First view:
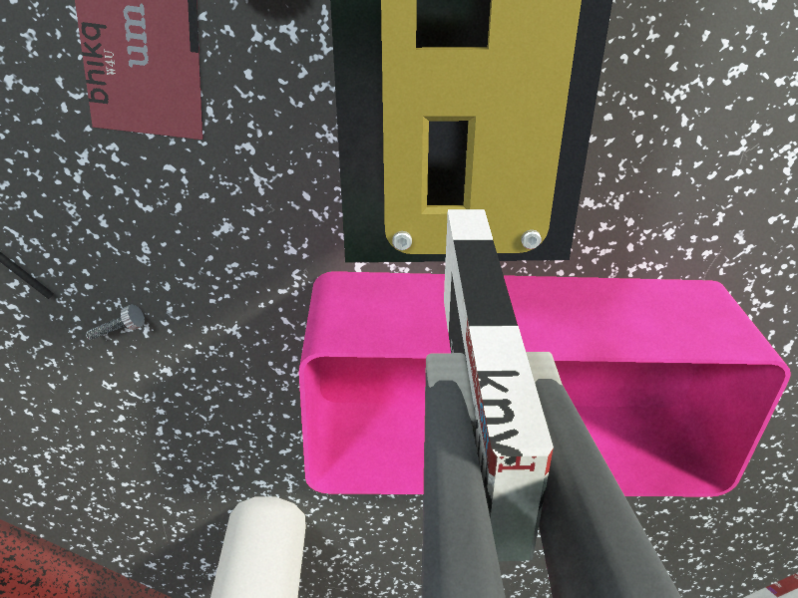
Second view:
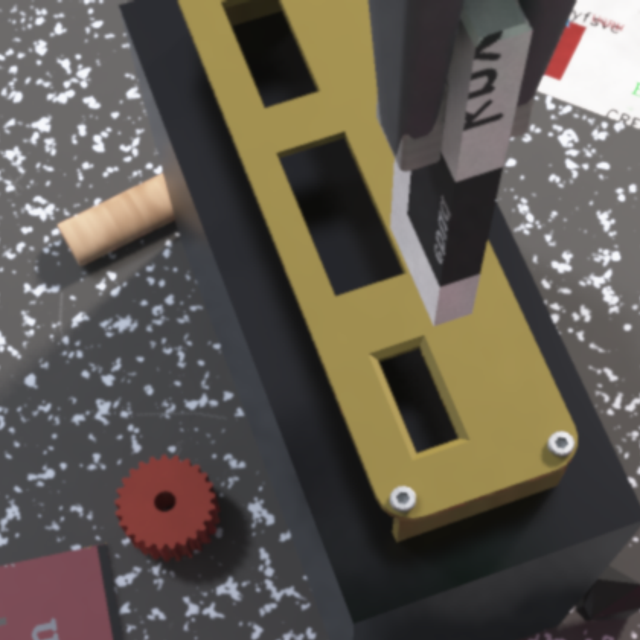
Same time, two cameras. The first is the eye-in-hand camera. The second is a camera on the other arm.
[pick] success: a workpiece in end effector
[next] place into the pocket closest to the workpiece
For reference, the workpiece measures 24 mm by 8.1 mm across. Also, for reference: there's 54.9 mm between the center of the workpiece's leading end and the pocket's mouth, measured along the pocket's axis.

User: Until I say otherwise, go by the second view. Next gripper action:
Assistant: It's lined up and straight, so slide it straight in.

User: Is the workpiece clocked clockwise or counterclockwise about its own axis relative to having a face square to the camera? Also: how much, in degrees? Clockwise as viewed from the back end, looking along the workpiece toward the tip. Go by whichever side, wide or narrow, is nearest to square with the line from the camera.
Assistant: 28 degrees counterclockwise
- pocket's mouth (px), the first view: (447, 167)
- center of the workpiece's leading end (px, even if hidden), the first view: (462, 255)
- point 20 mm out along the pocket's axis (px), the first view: (453, 195)
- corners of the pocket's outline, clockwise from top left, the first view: (429, 122), (469, 122), (464, 208), (427, 208)
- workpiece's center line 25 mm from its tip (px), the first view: (475, 317)
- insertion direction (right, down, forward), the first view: [-0.03, -0.56, 0.83]
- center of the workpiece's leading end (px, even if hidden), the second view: (430, 271)
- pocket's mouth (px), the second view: (418, 396)
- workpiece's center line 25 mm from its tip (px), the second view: (440, 192)
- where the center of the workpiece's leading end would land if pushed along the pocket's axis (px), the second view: (414, 394)
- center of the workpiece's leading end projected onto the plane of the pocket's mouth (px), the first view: (444, 164)
